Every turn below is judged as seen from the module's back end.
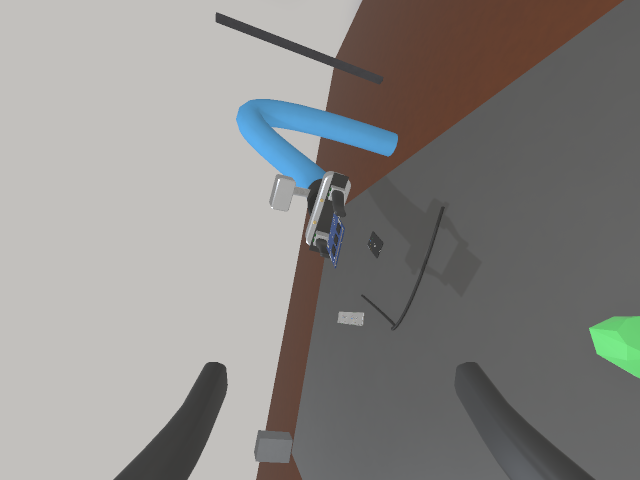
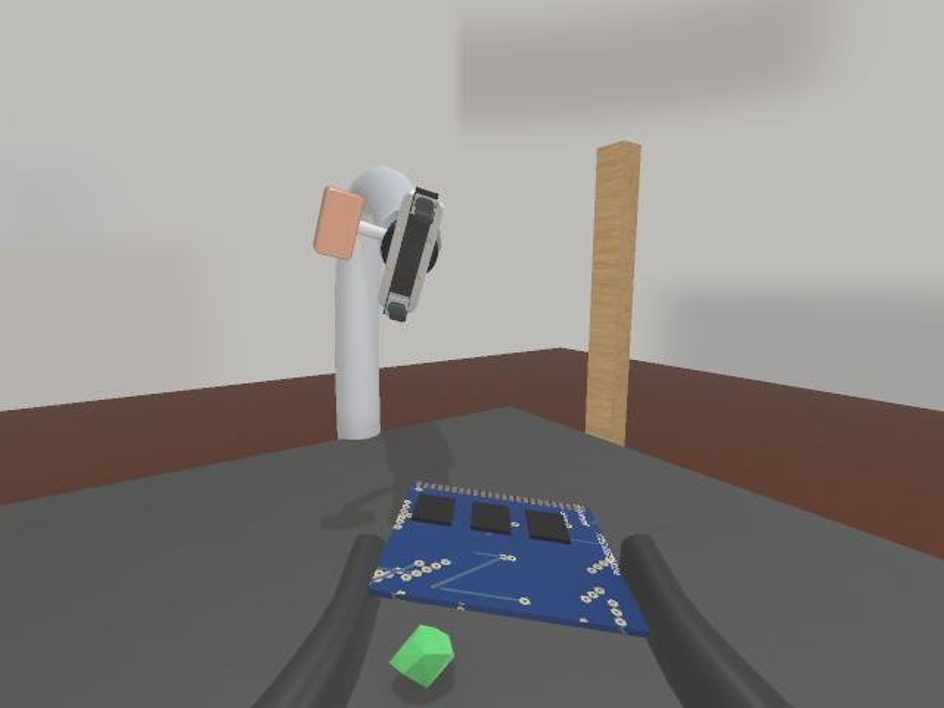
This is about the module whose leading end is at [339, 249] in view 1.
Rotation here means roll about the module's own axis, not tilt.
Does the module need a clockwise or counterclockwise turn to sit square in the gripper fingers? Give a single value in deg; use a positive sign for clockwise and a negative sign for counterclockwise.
-8
